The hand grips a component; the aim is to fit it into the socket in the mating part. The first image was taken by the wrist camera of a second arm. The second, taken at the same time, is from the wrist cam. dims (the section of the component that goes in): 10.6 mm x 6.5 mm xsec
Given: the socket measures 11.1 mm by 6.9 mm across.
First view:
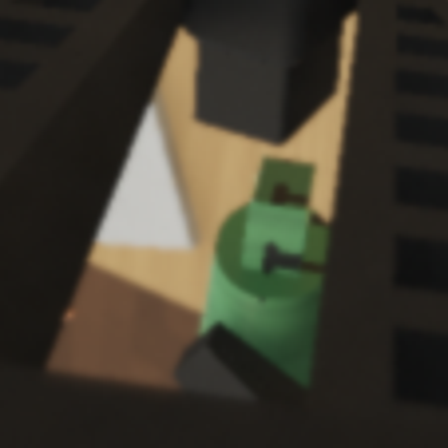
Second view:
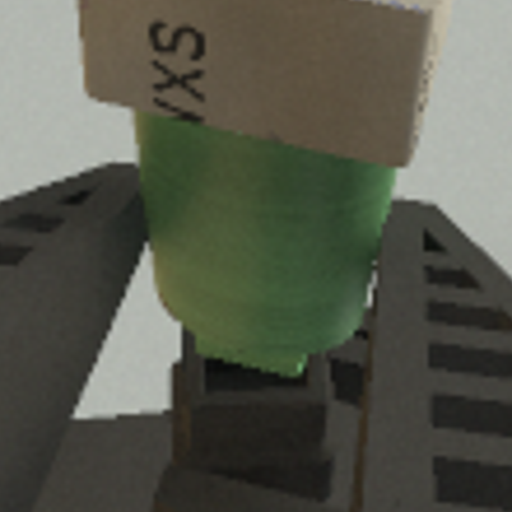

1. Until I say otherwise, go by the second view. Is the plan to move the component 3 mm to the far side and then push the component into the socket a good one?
Not yet. Swing the component's back end 3° to the near side, pivoting on its tip. Turn it 19° counterclockwise, as seen from its back end. Then make that move, and slide it straight in.
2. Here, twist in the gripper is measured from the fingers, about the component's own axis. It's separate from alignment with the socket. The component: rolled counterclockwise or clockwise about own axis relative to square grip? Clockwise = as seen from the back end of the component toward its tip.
clockwise
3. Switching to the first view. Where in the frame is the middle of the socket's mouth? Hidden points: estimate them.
(267, 107)
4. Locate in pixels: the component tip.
(284, 182)
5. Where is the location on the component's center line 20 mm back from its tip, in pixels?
(265, 327)
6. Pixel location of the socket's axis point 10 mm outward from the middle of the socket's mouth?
(262, 186)
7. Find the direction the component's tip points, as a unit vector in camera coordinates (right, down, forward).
[0.11, -0.92, -0.38]
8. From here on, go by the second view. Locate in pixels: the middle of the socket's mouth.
(254, 360)
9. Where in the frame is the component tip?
(256, 340)
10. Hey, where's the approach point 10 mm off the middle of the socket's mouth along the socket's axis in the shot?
(256, 311)
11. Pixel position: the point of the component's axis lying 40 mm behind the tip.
(269, 70)
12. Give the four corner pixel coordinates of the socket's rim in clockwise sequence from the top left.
(200, 334), (304, 329), (309, 386), (203, 391)
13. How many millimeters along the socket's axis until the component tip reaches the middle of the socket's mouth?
9 mm
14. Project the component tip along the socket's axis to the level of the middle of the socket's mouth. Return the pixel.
(254, 382)
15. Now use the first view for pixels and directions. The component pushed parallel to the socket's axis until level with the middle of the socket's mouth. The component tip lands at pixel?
(289, 113)
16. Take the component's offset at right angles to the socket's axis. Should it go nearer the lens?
No
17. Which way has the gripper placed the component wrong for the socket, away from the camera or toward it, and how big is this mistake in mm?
Toward the camera, 1 mm.
